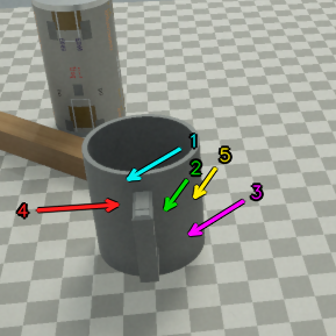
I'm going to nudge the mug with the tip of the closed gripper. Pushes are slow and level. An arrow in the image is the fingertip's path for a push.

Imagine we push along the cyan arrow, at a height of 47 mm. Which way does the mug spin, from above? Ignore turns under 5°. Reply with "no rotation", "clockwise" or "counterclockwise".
counterclockwise

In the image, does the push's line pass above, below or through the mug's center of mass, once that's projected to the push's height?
Above it

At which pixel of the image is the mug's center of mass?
[147, 206]

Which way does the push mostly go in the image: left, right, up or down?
left

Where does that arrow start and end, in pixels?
From [179, 149] to [128, 178]
